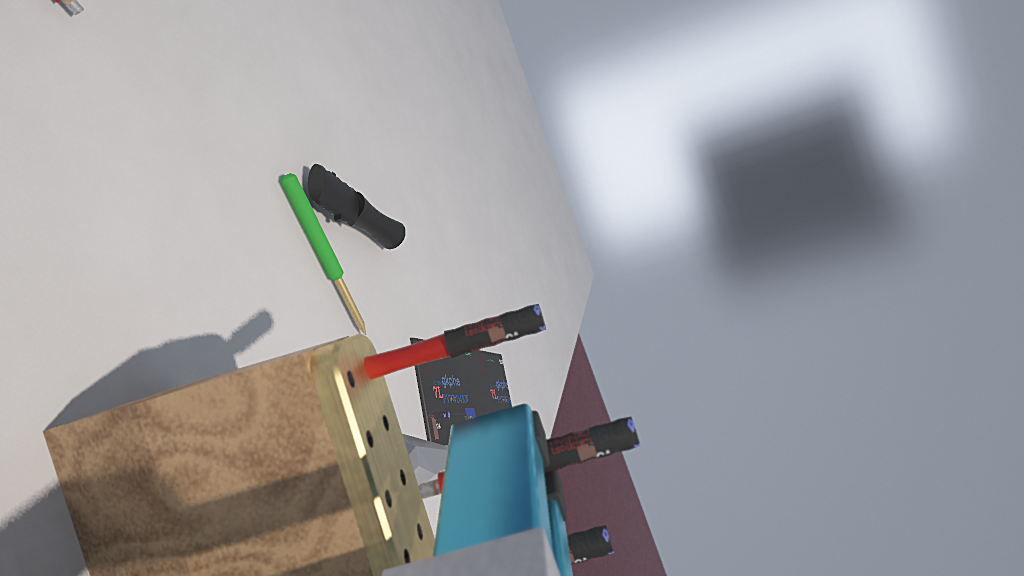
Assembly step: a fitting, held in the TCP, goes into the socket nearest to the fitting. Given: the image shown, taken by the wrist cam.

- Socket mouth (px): (388,498)
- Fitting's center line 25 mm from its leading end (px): (506,467)
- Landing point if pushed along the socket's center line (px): (387,500)

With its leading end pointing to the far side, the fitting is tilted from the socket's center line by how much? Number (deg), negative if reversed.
0.0
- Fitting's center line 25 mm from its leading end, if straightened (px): (506,467)

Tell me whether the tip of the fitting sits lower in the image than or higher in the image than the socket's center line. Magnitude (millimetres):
Lower, 0.6 mm
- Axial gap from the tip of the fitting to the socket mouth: 10.0 mm
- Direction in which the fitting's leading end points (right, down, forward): [-0.95, 0.29, 0.07]
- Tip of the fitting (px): (421,491)
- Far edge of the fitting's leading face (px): (423,490)
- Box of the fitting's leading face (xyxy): [418, 484, 424, 499]
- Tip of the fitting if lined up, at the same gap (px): (421,489)
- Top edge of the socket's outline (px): (386,490)
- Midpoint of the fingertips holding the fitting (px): (507,461)
